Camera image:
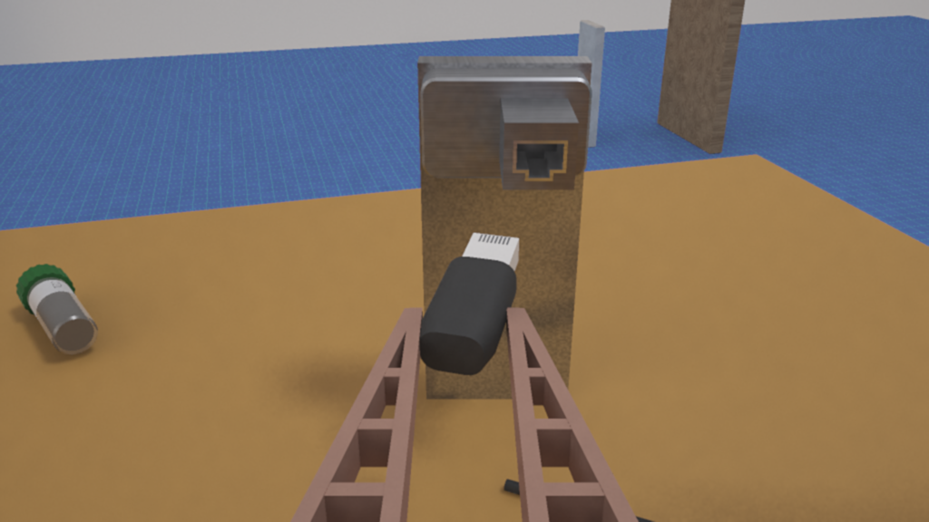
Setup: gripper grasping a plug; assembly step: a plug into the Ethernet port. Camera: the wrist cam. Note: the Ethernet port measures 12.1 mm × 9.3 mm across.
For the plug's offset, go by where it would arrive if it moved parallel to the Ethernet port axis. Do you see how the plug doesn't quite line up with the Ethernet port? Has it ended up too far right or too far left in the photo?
It's ended up too far left.
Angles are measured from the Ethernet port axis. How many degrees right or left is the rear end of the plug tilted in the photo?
15.4° left.
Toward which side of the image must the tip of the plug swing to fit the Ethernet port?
Left
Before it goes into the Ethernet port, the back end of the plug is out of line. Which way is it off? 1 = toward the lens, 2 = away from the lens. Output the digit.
2
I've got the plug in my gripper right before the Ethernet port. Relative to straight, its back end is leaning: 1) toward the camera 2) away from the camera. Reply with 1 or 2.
2
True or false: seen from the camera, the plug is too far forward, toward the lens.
False
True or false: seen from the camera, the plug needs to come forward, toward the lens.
True
